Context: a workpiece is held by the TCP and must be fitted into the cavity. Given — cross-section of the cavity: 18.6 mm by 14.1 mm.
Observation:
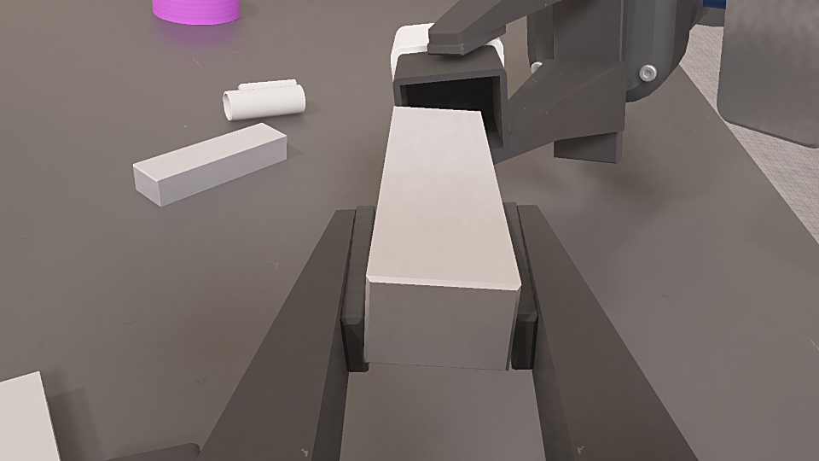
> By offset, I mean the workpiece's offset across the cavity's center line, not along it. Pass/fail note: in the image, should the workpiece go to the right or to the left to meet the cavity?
To the right
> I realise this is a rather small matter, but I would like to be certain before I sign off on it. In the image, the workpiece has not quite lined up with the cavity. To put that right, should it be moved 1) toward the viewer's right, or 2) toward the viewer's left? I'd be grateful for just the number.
1
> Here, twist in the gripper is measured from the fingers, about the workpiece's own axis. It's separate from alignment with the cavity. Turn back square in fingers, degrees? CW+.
-5°
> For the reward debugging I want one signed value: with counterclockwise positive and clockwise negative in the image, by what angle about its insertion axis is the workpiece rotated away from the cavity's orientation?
-9°
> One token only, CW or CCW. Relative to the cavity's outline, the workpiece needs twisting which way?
CCW
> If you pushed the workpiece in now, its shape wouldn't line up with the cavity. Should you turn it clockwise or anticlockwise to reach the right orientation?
Turn it anticlockwise.
